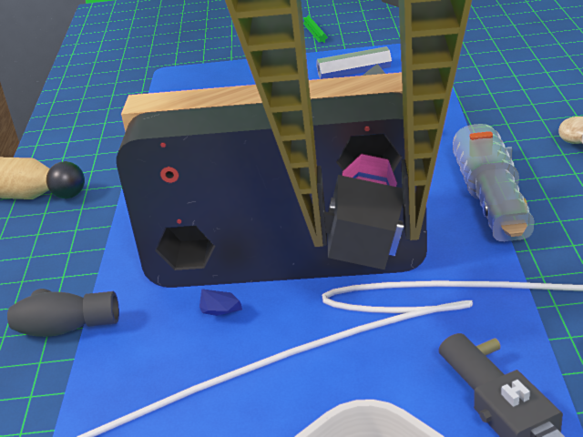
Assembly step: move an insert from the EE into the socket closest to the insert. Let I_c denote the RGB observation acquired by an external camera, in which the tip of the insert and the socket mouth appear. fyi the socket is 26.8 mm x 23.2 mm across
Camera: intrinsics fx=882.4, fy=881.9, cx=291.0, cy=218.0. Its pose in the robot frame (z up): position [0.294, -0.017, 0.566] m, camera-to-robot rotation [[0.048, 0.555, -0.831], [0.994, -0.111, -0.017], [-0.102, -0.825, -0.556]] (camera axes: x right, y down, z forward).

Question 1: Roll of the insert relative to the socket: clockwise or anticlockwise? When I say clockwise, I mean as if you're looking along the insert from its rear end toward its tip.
Clockwise

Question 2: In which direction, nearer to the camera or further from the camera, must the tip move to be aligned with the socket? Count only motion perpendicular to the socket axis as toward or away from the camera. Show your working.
Tip at [369, 175], socket at [369, 159]
Gap along the axis ≈ 9.8 mm
Pushed straight in, it lands at [368, 163]
Its miss has a component of 4.1 px further from the camera
Scale that way ≈ 2.0 px/mm
Offset = 4.1 / 2.0 = 2.0 mm
Answer: Nearer

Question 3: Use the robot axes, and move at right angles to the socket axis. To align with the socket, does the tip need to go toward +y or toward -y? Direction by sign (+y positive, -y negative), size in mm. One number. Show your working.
Move to the right ≈ 0.3 mm, along [0.07, 1.00, 0.03]
Move further from the camera ≈ -2.1 mm, along [0.00, 0.03, -1.00]
y: 0.3 × 1.0 + -2.1 × 0.03 = 0.2 mm
Answer: 0.2

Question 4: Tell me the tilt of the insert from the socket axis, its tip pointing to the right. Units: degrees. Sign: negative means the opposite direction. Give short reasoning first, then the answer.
Tip at [369, 175]
30 mm back along its center line: [364, 216]
If it were straight, that would be at [373, 215]
The difference has a component of 9.1 px to the left
At about 2.54 px/mm, that's 9.1 / 2.54 = 3.6 mm
Its rear end leans asin(3.6 / 30) = 7° that way, so its tip points to the right
Answer: 7

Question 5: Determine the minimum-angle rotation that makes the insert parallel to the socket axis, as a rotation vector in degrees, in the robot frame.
[0, -1, 7]

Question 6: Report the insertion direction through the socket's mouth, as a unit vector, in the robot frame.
[-1.00, 0.07, 0.00]
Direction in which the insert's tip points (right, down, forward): [0.14, -0.58, 0.80]
